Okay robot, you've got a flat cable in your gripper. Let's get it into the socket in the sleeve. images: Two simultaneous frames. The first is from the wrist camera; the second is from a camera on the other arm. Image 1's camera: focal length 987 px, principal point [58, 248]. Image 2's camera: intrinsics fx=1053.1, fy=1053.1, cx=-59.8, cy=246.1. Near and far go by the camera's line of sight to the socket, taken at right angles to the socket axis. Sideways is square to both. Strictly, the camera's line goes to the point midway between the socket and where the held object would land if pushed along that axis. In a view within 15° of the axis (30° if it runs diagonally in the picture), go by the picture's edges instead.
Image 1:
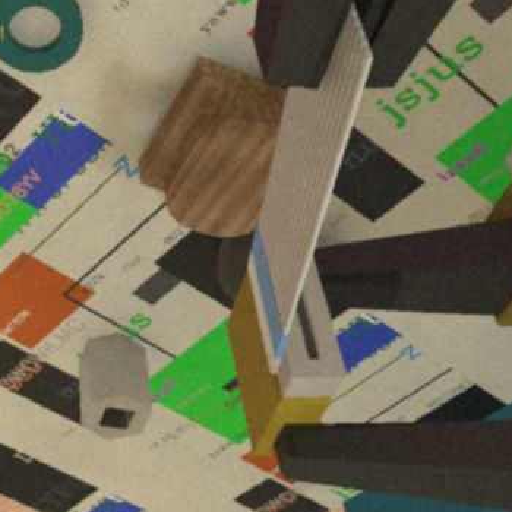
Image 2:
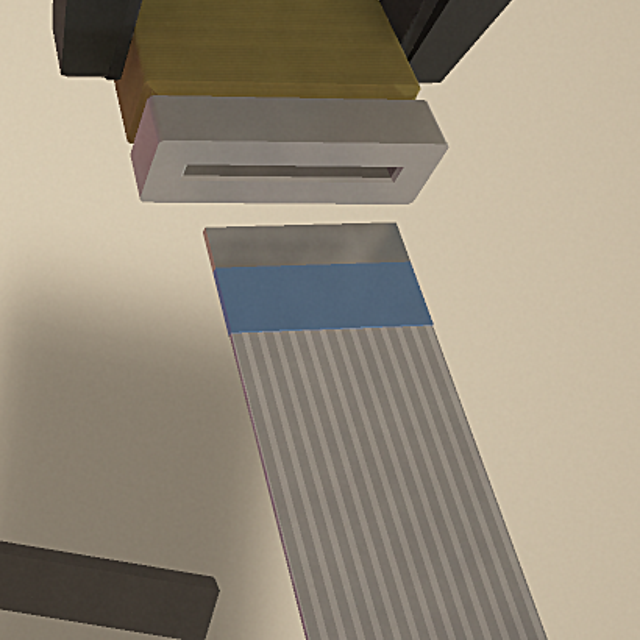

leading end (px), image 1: [261, 318]
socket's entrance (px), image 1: [300, 303]
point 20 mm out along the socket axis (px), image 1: [344, 209]
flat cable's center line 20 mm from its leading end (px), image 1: [284, 229]
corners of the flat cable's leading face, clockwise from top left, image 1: [247, 266], [253, 266], [276, 373], [270, 374]
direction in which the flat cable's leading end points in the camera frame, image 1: [0.03, 0.59, 0.81]
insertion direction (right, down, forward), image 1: [-0.08, 0.62, 0.78]
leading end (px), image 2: [300, 227]
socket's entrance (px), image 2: [291, 173]
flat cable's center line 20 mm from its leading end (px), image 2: [368, 447]
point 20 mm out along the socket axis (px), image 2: [364, 386]
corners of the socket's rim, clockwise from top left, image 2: [187, 167], [398, 169], [392, 180], [183, 178]
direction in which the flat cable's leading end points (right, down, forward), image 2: [-0.08, -0.85, 0.52]
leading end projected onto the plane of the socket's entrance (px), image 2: [298, 222]
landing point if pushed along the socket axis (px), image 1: [260, 320]

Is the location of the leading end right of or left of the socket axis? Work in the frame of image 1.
left

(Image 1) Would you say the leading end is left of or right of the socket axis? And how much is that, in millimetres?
4 mm left

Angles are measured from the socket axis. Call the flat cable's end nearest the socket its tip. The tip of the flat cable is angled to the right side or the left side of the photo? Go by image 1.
It is angled to the right side.

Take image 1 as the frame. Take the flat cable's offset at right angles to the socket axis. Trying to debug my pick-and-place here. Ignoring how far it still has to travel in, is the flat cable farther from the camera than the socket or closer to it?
Closer

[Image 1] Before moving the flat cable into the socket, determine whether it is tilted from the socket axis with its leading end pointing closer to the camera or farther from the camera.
farther

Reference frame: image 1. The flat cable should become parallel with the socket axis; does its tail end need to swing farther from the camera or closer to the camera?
farther
